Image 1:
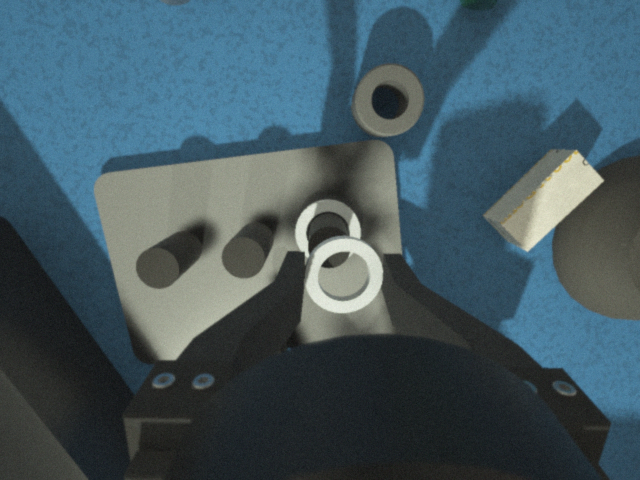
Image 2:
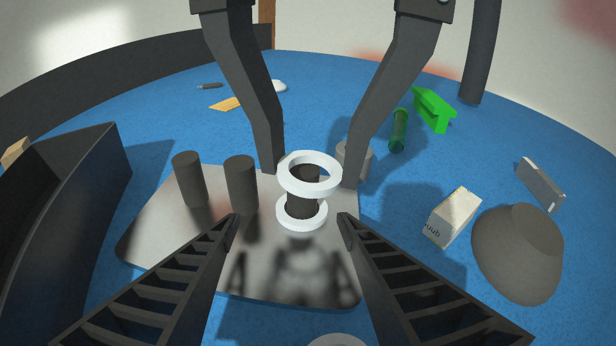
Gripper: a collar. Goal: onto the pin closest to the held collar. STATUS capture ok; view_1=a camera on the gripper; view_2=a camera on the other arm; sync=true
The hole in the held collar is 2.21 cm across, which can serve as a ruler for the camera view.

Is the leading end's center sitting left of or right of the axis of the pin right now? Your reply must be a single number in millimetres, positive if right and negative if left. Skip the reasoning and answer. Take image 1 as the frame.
+4.2
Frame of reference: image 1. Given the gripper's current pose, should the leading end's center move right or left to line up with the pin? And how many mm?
4.2 mm left
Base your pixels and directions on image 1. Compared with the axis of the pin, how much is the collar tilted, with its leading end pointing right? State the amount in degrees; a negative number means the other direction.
-4
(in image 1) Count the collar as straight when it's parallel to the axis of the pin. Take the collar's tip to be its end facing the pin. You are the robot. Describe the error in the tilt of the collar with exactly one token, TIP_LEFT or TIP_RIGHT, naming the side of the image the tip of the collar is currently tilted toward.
TIP_LEFT
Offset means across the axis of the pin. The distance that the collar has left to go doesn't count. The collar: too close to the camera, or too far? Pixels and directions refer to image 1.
Too far
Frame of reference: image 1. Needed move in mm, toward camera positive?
10.8 mm
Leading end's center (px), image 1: (342, 272)
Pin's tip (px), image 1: (329, 247)
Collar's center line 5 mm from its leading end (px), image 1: (344, 276)
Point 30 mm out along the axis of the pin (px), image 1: (331, 268)
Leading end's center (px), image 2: (309, 176)
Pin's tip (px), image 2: (303, 168)
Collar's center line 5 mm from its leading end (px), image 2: (310, 168)
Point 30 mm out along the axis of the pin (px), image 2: (305, 118)
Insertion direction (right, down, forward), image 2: [-0.04, 0.81, 0.58]
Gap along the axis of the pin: 3.3 mm
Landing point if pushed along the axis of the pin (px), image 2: (309, 181)
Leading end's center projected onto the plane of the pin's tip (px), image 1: (342, 270)
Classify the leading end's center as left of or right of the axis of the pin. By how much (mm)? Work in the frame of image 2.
3.4 mm right
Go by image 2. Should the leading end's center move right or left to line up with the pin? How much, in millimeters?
3.4 mm left
